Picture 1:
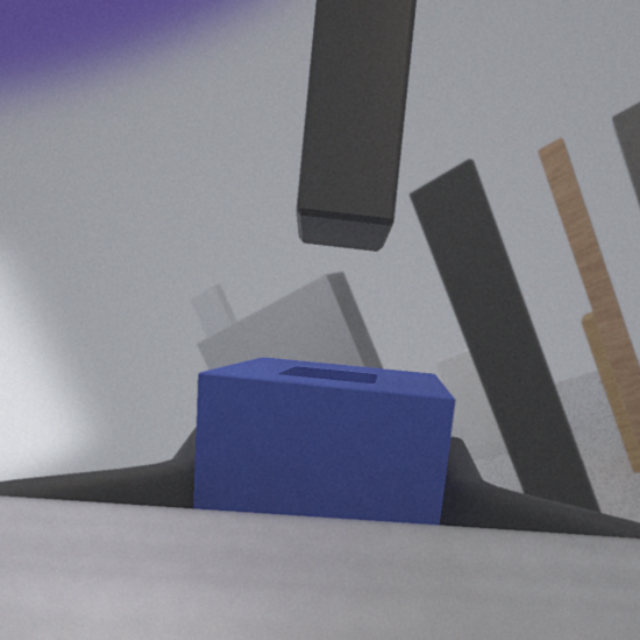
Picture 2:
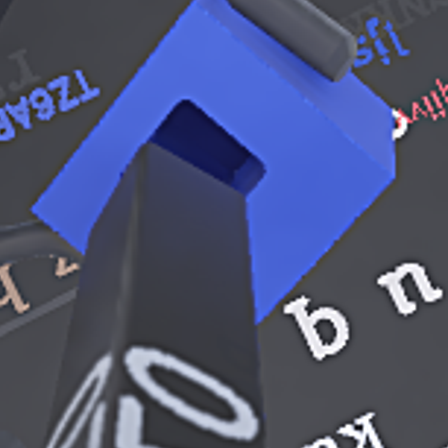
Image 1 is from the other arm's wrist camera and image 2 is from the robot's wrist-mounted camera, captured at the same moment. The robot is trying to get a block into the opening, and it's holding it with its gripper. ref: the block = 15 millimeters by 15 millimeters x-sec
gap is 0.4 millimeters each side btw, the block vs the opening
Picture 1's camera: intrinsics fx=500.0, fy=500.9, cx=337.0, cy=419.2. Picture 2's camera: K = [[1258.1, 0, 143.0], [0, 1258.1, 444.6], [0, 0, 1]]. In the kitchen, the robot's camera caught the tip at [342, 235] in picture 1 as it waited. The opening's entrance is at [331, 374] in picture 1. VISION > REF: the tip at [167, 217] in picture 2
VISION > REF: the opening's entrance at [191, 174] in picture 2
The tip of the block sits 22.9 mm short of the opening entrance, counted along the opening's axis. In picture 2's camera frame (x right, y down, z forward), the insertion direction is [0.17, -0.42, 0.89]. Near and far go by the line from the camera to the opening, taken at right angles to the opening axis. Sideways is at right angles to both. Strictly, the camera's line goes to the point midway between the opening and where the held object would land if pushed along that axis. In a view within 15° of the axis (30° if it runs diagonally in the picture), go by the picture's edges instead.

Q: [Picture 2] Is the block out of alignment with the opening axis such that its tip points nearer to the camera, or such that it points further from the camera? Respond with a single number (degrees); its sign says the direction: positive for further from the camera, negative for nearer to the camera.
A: -1

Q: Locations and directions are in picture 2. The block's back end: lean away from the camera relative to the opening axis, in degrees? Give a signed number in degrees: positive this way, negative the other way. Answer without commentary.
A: +1

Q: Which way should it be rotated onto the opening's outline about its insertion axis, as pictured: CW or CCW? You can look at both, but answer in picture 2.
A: CW

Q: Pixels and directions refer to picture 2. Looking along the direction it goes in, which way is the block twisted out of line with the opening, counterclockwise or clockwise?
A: It's twisted 8° counterclockwise out of line.

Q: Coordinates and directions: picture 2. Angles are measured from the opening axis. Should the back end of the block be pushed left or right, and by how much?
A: Left, 9°

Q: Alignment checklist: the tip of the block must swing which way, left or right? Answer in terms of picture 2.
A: right
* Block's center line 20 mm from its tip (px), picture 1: [354, 110]
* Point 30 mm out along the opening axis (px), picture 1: [346, 188]
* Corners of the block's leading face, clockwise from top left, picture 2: [146, 144], [241, 198], [186, 285], [93, 235]
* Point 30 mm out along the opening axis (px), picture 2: [157, 233]
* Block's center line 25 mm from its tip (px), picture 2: [161, 301]
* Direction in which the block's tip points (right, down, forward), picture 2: [0.04, -0.52, 0.86]
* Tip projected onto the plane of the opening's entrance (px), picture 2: [192, 174]
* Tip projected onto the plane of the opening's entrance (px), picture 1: [331, 374]

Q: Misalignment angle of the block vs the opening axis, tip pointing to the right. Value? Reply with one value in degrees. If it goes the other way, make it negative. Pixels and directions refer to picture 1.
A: -1

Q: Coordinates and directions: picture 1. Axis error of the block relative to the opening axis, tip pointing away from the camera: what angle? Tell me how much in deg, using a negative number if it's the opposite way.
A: -9
